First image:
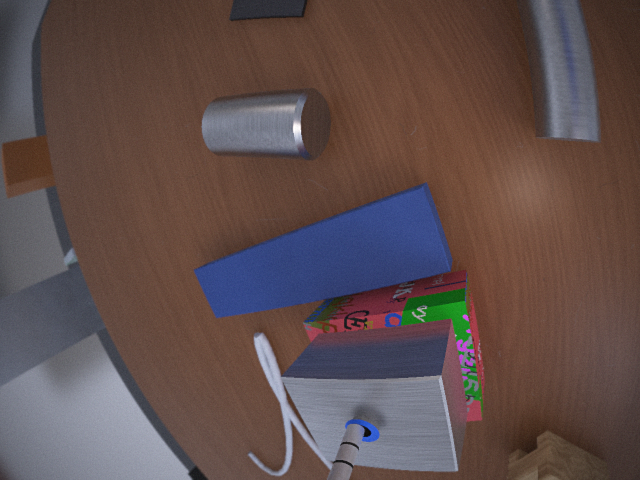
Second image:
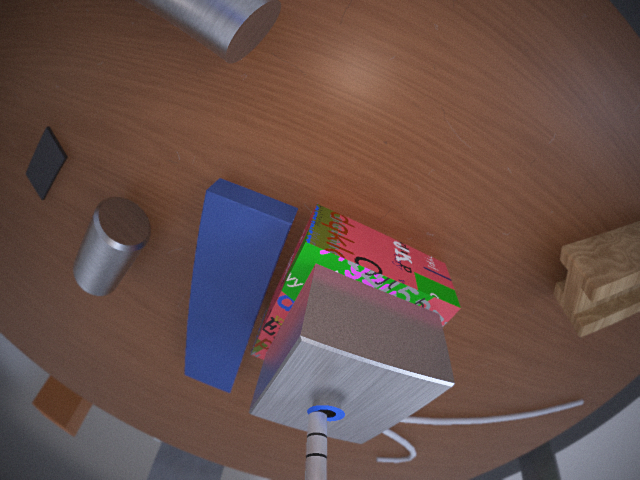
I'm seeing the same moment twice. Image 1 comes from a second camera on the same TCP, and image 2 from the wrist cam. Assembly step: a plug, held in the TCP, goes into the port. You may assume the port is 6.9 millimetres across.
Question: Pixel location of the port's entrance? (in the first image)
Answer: [362, 430]

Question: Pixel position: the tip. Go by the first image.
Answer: [356, 427]

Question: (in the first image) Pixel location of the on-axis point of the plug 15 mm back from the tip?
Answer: [344, 461]

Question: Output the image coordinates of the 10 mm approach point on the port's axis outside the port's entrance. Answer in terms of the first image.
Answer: [351, 452]

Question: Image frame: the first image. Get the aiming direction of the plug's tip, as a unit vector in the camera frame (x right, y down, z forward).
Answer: [0.32, -0.30, 0.90]

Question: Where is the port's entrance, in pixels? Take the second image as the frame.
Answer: [326, 413]

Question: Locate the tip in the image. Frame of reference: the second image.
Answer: [317, 414]

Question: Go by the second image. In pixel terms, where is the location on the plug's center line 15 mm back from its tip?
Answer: [316, 452]

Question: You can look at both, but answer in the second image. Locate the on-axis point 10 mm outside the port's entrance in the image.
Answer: [322, 439]

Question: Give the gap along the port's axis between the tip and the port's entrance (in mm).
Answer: 0.4

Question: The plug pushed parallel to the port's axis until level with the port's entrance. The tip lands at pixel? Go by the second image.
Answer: [317, 413]

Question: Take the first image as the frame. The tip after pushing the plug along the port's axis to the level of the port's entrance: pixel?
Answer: [356, 426]

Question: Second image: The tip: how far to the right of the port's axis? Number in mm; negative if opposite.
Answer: -2.8

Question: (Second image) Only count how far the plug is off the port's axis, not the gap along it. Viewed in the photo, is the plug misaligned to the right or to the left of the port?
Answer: Left

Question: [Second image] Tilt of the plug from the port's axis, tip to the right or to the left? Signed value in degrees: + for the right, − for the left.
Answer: -5.1

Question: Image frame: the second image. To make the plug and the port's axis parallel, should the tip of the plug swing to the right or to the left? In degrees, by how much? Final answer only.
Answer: 5.1° right

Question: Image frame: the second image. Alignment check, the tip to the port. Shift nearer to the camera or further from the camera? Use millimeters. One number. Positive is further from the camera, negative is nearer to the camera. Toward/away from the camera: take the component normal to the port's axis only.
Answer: -0.3

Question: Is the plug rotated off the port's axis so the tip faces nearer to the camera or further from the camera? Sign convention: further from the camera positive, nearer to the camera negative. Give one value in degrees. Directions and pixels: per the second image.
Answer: 5.8

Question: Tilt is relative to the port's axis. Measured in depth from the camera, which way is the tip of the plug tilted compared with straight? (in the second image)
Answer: Away from the camera
